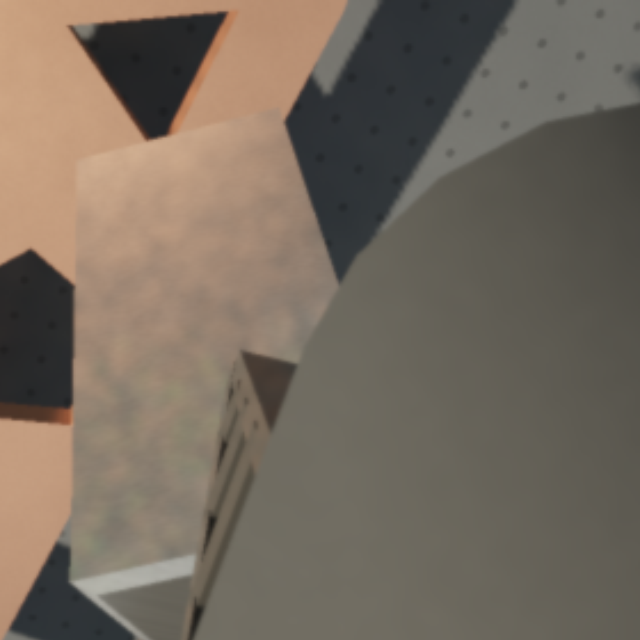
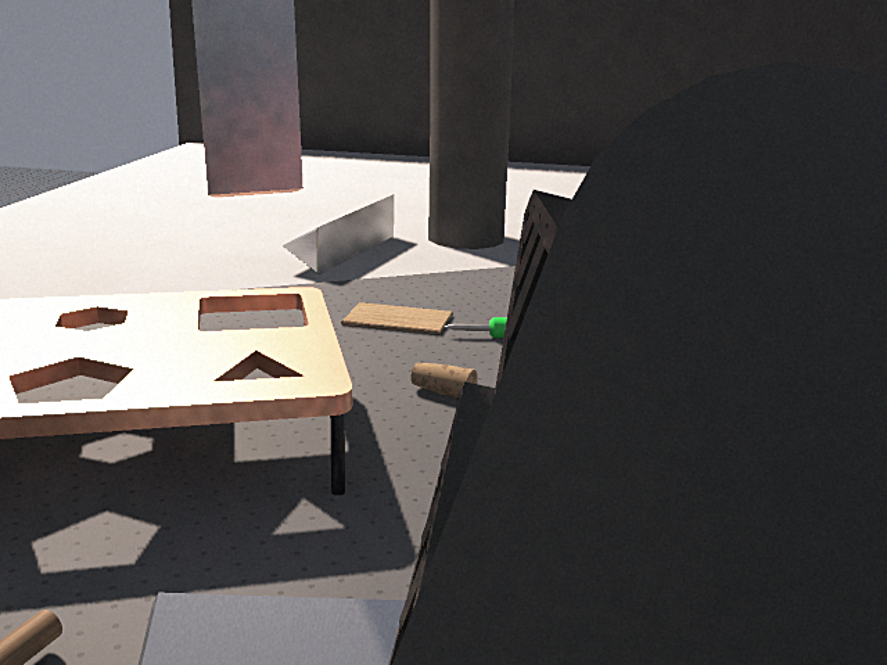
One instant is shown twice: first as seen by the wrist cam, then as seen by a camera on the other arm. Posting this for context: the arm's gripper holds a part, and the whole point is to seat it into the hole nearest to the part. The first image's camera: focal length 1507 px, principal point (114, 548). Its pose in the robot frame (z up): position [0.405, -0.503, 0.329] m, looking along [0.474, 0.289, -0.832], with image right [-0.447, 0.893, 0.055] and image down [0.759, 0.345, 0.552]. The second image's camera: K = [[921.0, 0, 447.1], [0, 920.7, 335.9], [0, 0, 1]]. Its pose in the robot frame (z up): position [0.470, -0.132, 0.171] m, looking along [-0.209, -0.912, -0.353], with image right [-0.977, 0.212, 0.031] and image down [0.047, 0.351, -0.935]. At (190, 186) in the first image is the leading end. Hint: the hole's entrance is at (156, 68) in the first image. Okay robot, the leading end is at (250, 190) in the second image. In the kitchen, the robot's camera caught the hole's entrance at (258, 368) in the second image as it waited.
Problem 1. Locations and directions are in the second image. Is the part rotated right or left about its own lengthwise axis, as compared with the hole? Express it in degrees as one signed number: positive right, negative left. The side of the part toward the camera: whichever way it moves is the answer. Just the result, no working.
10
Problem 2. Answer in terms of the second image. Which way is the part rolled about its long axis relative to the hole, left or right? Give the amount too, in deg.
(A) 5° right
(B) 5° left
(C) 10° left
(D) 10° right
D
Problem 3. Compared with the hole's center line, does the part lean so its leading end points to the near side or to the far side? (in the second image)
near side
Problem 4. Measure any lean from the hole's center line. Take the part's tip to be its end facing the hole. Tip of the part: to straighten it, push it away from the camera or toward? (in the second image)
Away
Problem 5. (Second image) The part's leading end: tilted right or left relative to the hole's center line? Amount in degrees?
1° right
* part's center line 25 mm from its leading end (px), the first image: (200, 250)
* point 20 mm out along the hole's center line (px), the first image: (164, 100)
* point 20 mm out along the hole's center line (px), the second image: (255, 316)
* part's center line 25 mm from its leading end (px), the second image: (245, 114)
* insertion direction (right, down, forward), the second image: [-0.03, 0.94, 0.35]
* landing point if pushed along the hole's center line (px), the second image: (258, 368)
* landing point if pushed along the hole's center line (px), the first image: (156, 66)
